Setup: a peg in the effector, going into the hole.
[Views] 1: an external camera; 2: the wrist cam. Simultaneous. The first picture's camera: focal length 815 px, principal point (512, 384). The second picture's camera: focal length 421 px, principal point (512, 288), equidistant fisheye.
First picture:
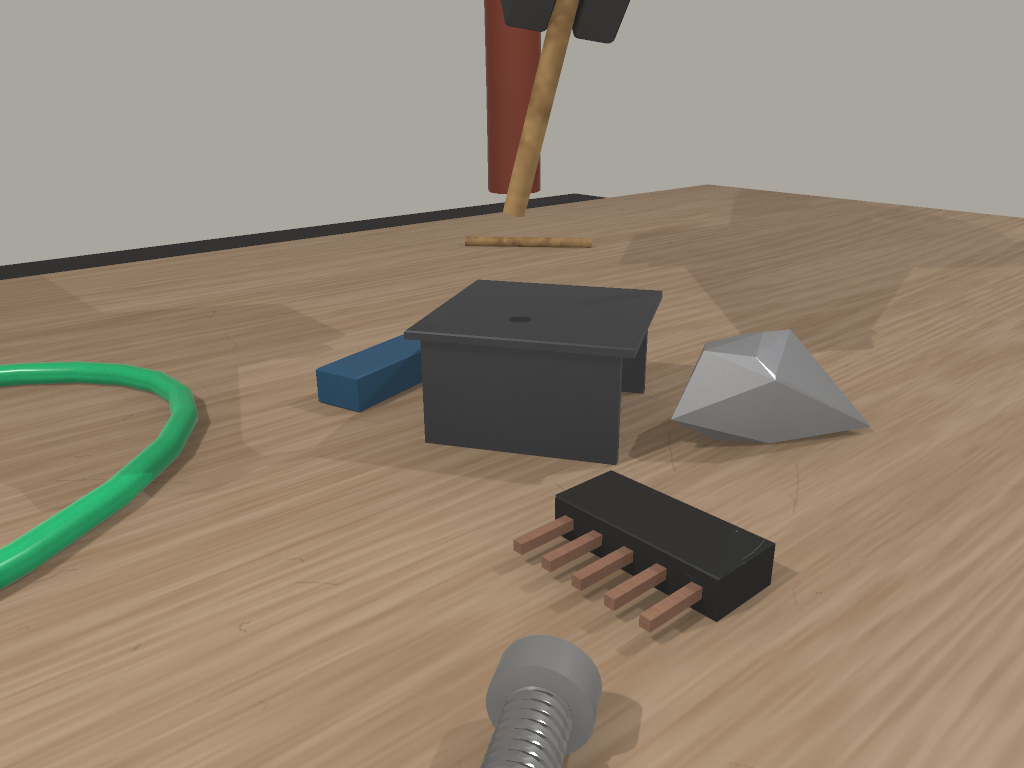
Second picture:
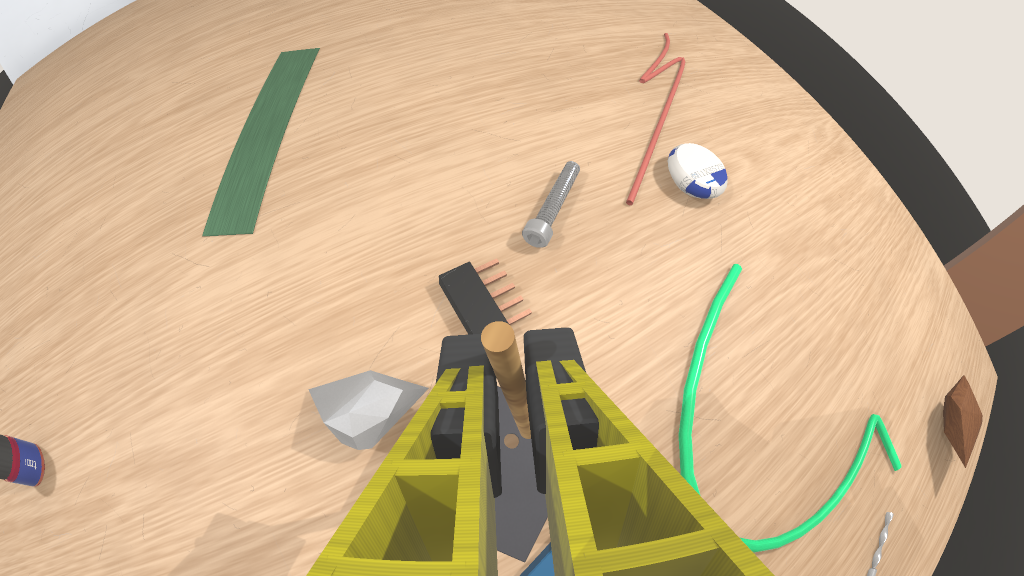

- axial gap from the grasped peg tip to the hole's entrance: 27.5 mm
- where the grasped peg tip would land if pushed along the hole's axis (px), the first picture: (514, 320)
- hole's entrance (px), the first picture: (520, 319)
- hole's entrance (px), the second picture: (511, 440)
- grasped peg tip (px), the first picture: (513, 213)

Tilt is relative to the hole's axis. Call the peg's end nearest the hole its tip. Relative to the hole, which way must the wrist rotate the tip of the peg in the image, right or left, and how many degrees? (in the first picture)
Right, 14 degrees

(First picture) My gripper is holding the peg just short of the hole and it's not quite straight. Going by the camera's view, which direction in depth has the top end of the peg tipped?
Toward the camera

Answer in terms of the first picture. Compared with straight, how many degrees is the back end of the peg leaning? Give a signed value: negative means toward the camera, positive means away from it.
-3°

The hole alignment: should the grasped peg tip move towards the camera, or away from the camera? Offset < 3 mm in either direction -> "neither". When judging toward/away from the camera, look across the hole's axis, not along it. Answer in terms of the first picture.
neither

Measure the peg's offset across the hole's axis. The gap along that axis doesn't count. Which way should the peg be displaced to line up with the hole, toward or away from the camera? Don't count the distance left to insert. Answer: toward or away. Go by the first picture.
away
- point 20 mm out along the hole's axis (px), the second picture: (519, 434)
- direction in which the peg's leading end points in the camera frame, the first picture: [-0.24, 0.89, 0.38]
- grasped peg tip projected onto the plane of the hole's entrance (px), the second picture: (516, 439)
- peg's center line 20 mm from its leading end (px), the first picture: (533, 132)
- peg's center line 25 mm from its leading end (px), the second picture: (521, 411)
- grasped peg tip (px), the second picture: (528, 430)
